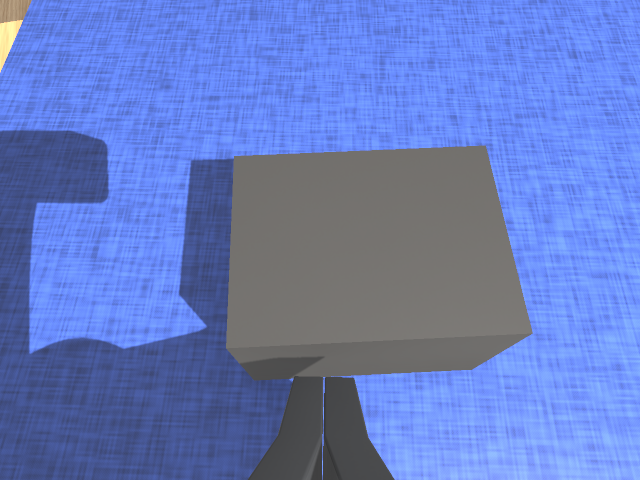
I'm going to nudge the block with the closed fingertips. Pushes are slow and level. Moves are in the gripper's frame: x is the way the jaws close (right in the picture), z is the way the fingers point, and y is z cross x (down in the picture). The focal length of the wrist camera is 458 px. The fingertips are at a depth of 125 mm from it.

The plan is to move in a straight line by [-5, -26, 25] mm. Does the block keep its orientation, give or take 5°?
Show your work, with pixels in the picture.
The push goes from [323, 412] to [310, 287].
In the picture, it goes mostly up.
The center of mass is at [362, 271]. Projected to the push's height, it's at [366, 252].
The push's line passes left of the center of mass.
Pushing up, left of the center of mass, turns it clockwise.
Answer: No.

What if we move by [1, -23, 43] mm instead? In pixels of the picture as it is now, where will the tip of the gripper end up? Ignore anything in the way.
[328, 273]

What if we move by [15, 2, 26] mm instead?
[368, 365]

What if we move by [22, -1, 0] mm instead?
[404, 412]
